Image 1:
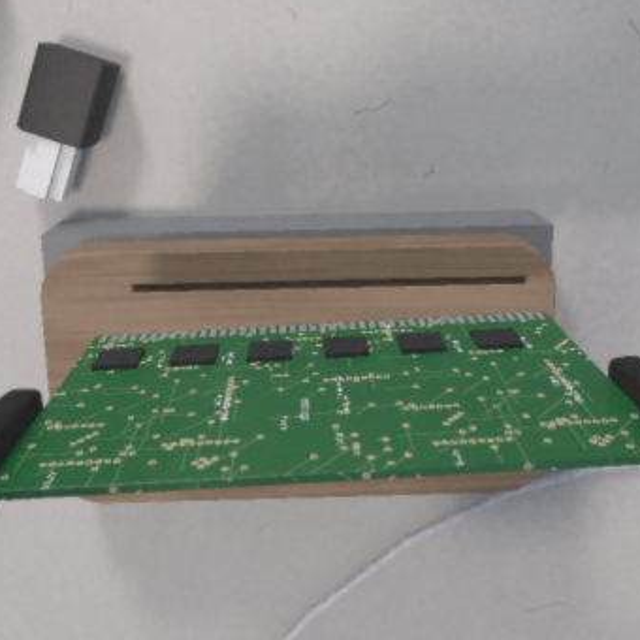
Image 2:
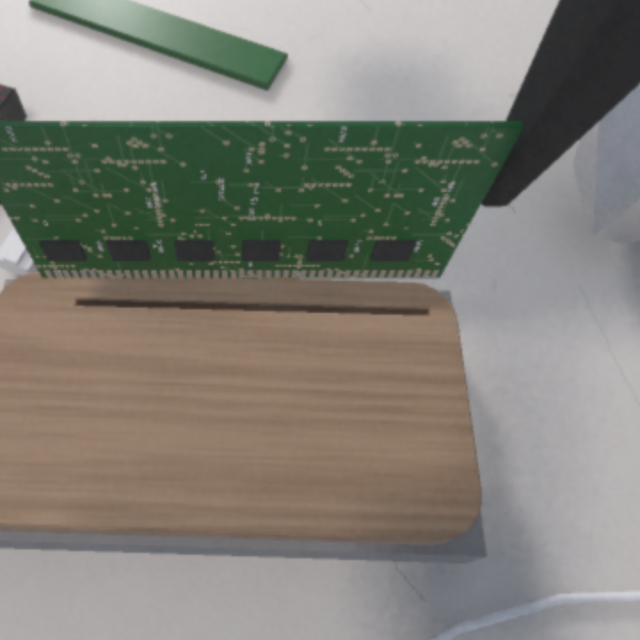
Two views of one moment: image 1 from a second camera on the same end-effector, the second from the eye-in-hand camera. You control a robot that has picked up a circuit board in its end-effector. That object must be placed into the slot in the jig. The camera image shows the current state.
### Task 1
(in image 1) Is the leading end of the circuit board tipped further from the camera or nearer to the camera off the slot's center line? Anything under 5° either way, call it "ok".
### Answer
ok
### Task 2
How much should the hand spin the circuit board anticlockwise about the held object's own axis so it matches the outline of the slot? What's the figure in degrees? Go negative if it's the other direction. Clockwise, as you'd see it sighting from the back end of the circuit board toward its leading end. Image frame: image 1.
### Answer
-2
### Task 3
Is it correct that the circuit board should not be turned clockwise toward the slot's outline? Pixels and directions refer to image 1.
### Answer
No
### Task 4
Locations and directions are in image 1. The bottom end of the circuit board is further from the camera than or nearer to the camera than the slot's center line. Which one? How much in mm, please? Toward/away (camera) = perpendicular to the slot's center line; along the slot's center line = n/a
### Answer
1.7 mm further
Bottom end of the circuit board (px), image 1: x=321, y=326
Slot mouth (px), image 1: x=330, y=284
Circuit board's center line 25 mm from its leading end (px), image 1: x=326, y=382
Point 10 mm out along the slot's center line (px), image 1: x=332, y=299
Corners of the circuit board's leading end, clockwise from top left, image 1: x=107, y=334, x=533, y=311, x=533, y=319, x=108, y=342
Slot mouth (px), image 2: x=252, y=306
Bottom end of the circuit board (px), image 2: x=241, y=275
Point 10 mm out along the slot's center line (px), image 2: x=252, y=289
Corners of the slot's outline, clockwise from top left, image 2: x=84, y=298, x=421, y=308, x=422, y=315, x=83, y=305
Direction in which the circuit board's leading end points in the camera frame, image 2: [0.00, 0.49, 0.87]
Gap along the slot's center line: 20.9 mm
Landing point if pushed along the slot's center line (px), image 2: x=241, y=313
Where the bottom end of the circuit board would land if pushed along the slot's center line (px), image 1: x=318, y=293
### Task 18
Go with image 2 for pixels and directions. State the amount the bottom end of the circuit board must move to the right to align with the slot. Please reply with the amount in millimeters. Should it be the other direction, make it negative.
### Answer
2.8
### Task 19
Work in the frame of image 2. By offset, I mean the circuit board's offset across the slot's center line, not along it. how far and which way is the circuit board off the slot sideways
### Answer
2.8 mm left
